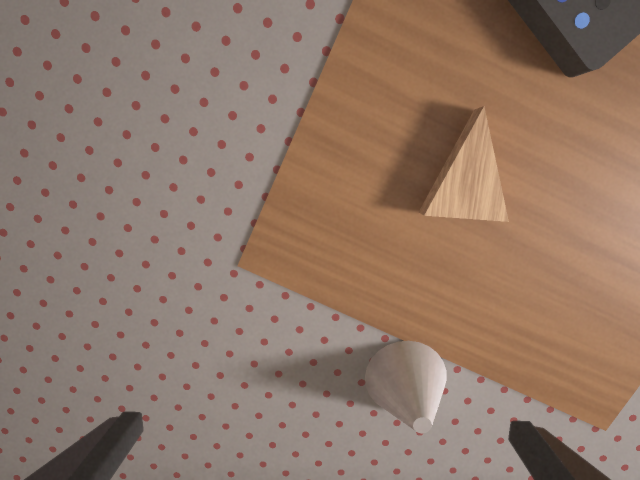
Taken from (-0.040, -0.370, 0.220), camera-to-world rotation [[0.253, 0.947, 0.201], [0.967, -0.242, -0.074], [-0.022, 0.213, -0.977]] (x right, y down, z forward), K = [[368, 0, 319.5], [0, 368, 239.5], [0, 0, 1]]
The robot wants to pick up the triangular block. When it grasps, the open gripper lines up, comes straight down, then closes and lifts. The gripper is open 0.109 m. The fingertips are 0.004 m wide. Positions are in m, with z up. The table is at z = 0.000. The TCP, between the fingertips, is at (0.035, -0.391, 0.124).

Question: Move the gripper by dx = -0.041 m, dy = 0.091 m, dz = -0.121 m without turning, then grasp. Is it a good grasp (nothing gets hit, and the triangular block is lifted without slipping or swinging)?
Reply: Yes

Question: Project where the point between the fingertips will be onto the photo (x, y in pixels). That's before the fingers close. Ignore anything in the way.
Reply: (461, 185)

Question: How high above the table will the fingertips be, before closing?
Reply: 0.004 m

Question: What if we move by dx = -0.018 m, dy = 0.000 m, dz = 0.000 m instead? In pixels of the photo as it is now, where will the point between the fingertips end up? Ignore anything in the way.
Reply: (308, 372)

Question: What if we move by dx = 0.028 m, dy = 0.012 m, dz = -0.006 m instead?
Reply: (381, 478)

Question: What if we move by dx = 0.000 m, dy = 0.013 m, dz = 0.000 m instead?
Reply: (367, 416)

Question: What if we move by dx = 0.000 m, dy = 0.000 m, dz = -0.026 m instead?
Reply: (325, 375)

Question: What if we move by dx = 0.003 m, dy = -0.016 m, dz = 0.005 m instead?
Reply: (273, 456)

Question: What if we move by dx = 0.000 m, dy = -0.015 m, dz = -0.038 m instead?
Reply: (289, 366)
